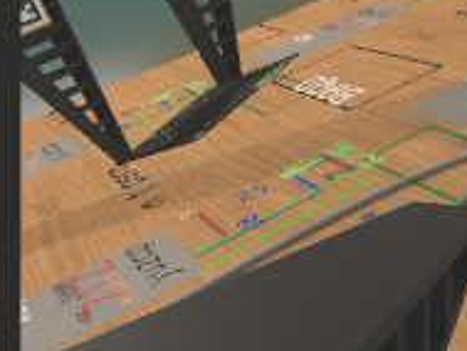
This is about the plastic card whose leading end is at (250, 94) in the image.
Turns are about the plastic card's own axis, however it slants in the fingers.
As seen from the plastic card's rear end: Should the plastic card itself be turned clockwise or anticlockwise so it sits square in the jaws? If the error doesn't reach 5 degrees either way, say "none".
Anticlockwise
